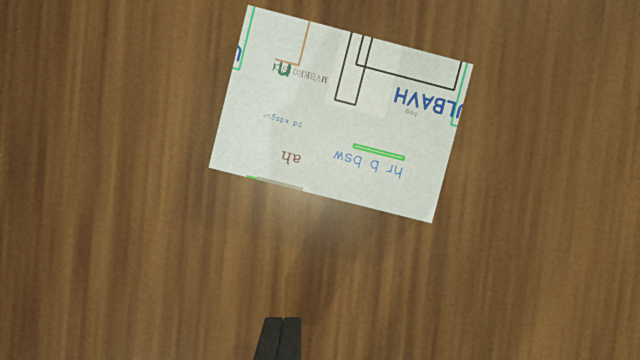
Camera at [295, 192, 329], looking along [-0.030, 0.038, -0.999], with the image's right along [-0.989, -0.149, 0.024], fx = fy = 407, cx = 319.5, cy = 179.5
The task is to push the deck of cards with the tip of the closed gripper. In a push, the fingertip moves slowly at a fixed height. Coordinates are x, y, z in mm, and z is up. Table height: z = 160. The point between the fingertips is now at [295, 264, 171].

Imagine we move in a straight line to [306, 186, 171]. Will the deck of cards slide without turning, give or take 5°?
No.

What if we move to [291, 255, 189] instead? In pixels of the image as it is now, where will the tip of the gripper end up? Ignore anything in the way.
[295, 343]

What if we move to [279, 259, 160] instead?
[324, 326]

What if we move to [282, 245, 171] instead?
[324, 300]

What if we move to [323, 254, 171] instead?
[216, 309]
